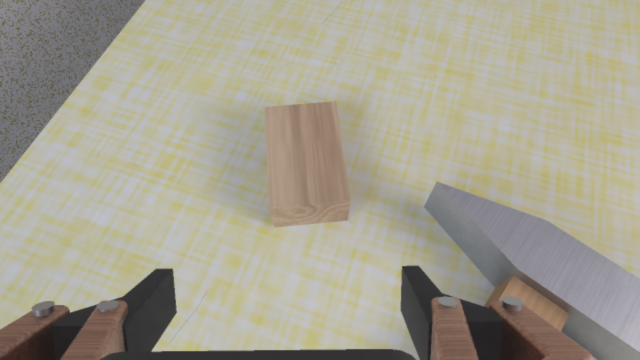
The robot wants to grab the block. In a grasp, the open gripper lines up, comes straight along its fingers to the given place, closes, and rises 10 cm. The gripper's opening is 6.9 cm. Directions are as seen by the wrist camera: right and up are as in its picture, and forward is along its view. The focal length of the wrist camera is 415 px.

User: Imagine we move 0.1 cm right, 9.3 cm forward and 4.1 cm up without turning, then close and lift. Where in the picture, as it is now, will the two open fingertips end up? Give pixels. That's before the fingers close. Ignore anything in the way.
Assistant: (238, 166) and (368, 165)

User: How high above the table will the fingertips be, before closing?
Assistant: 3.1 cm

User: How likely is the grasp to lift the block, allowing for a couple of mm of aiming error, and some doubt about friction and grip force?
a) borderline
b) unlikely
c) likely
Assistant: a
